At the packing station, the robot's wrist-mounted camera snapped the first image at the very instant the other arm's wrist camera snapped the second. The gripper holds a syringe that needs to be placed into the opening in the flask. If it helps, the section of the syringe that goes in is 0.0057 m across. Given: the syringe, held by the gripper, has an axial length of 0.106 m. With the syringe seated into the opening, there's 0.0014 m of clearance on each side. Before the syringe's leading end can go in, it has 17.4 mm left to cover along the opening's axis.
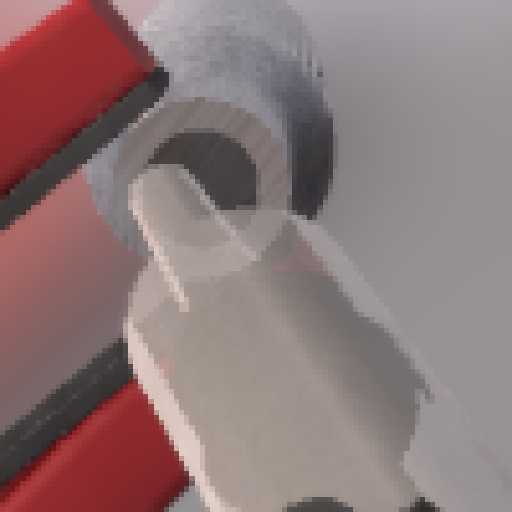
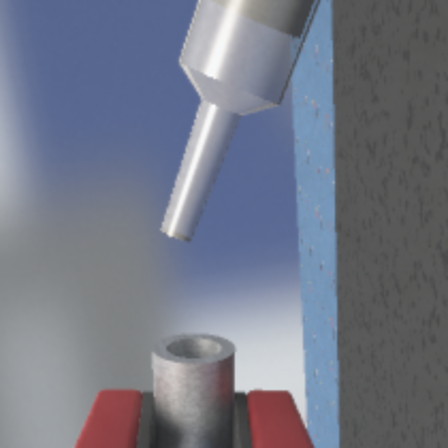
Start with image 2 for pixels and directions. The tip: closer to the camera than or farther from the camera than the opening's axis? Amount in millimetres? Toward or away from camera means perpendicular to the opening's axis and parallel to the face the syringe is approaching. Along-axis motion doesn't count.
Closer, 0.6 mm
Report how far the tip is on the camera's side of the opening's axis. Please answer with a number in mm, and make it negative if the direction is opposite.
0.6
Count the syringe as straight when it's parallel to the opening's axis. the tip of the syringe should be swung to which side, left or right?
right
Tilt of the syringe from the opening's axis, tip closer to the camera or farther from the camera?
Closer
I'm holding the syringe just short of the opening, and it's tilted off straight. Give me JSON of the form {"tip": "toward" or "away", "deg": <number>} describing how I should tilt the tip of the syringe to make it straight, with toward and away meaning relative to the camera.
{"tip": "away", "deg": 2}
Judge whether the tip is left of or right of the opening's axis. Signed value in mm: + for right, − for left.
-2.4
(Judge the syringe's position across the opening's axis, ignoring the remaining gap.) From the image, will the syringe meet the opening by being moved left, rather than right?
No
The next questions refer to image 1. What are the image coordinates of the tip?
(163, 196)
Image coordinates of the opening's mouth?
(201, 189)
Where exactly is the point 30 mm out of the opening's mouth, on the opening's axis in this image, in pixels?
(189, 243)
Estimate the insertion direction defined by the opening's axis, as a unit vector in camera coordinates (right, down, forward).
[0.01, -0.23, 0.97]
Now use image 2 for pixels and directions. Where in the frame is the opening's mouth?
(193, 348)
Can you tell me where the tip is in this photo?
(176, 235)
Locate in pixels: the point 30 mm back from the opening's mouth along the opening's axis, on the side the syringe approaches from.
(192, 139)
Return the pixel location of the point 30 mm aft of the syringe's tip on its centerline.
(256, 8)
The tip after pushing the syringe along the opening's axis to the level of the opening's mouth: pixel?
(178, 349)
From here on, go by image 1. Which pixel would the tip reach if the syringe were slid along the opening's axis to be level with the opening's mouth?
(172, 168)
